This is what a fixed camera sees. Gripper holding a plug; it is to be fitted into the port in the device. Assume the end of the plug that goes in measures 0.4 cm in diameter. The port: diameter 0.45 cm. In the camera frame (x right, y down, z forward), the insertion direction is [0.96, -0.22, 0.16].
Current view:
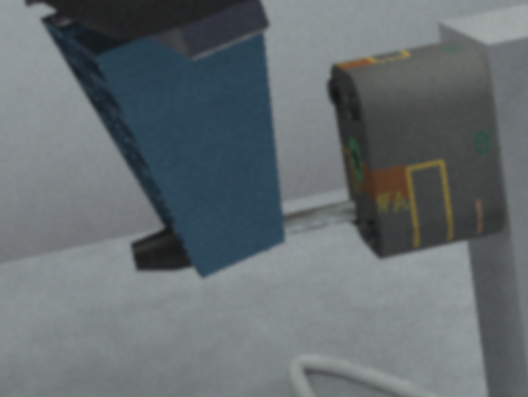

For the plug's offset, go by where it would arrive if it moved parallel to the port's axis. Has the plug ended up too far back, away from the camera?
Yes
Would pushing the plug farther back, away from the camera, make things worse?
Yes
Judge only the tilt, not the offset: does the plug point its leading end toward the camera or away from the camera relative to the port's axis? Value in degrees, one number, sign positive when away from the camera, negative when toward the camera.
0.0
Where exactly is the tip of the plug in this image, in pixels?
(357, 209)
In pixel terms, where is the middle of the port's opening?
(356, 160)
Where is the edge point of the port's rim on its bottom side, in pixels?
(358, 172)
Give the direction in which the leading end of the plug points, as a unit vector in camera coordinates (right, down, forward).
[0.96, -0.22, 0.16]
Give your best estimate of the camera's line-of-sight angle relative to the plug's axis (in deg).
79.6°
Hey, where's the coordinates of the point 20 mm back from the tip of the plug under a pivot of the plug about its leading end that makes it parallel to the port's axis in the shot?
(253, 231)
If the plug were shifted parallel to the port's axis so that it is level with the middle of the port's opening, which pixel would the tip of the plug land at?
(362, 207)
